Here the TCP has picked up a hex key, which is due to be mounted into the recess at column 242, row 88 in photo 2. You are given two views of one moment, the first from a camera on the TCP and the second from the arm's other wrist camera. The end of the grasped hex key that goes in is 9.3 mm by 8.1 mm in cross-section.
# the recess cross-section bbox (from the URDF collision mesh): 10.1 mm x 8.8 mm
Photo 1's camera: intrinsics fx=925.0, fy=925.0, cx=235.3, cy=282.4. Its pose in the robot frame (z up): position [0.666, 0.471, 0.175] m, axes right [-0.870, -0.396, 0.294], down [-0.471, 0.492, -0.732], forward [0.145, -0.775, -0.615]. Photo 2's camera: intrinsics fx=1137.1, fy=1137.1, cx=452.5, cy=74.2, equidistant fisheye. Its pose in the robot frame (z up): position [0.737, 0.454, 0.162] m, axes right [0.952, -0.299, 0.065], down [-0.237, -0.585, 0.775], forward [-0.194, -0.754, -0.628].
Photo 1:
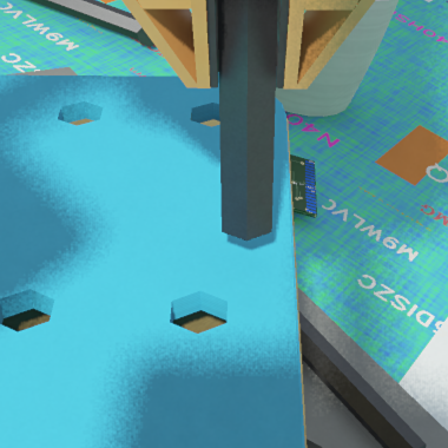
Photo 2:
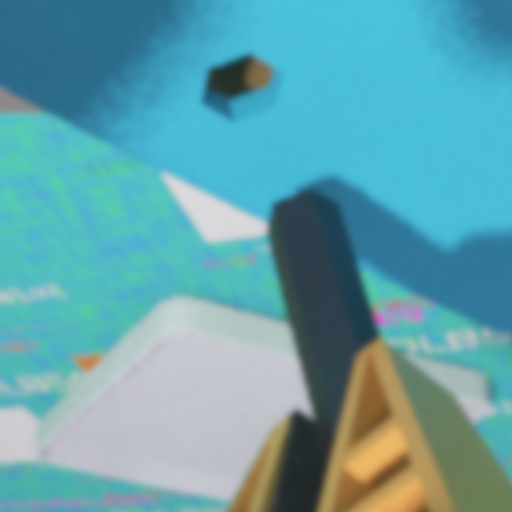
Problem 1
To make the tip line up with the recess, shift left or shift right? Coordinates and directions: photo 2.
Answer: Left
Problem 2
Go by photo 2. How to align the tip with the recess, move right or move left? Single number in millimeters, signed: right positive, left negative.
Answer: -3.1
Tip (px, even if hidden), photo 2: (301, 213)
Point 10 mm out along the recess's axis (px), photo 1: (197, 261)
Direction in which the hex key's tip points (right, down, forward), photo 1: [0.00, 0.77, 0.64]
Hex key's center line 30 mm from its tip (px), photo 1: (247, 55)
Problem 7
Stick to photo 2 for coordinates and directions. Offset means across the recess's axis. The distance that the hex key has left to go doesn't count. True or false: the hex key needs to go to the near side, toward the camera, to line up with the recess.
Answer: True
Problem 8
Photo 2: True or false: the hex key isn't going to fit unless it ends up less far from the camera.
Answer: True
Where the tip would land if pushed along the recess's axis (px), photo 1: (246, 256)
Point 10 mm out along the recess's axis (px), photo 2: (255, 146)
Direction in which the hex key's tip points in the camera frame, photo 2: [-0.29, -0.61, 0.74]
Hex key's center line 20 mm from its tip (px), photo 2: (338, 343)
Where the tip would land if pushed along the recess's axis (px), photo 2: (291, 178)
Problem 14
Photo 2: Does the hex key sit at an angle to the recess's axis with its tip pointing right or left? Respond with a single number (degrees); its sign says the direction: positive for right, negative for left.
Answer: 0
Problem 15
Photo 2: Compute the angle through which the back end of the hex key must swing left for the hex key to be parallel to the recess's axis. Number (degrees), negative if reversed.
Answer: 0
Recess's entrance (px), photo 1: (199, 311)
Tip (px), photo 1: (246, 226)
